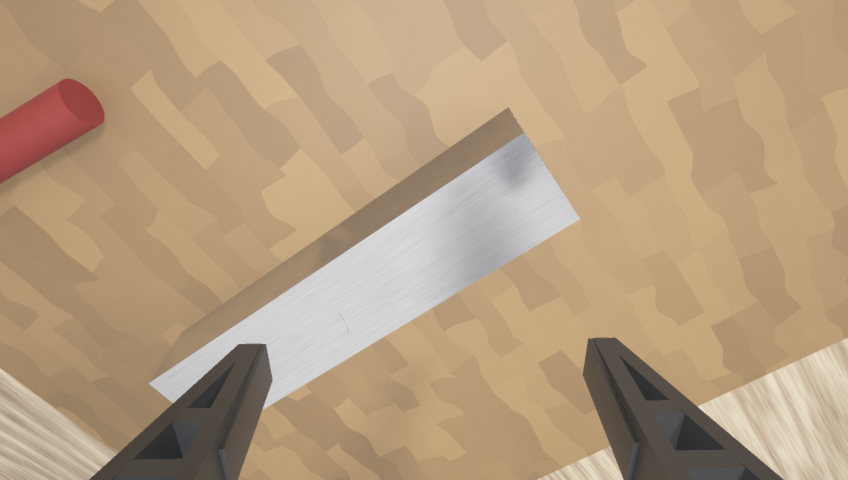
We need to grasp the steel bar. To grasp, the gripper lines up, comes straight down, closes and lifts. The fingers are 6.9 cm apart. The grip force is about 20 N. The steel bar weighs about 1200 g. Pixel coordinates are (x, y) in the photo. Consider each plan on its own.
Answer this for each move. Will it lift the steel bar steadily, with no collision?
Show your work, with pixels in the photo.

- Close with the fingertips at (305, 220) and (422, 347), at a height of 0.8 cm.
Way in: clear.
The fingers overlap it by 2.2 cm from their tips.
Width at the pads: 3.3 cm
Once gripped, the pads press on it head-on.
Weight: about 1200 g
Center of mass: (352, 283), 0.1 cm horizontally from the middle of where it's gripped
The pads can hold that.
Answer: Yes

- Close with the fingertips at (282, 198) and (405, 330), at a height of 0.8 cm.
Way in: clear.
The fingers overlap it by 2.2 cm from their tips.
Width at the pads: 3.2 cm
Once gripped, the pads press on it head-on.
Weight: about 1200 g
Center of mass: (352, 283), 0.1 cm horizontally from the middle of where it's gripped
The pads can hold that.
Answer: Yes
